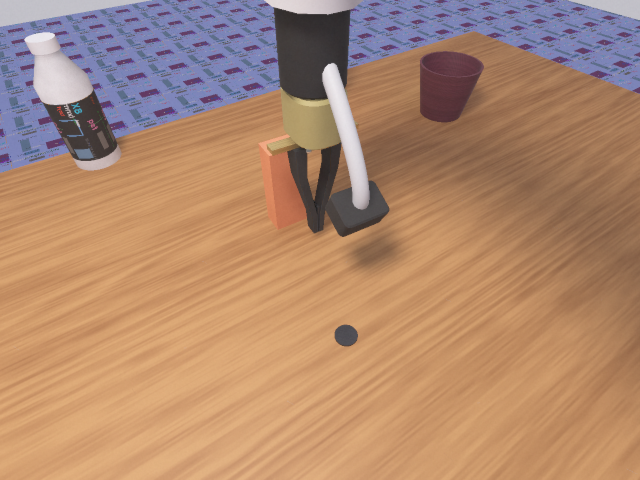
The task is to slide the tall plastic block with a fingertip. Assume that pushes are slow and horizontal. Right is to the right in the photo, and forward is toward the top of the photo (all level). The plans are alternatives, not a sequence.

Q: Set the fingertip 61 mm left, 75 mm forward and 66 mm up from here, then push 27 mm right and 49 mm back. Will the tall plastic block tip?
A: Yes

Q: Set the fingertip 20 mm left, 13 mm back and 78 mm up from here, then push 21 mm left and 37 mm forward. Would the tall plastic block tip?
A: Yes.

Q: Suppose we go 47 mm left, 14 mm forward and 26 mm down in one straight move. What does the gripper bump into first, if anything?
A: The table
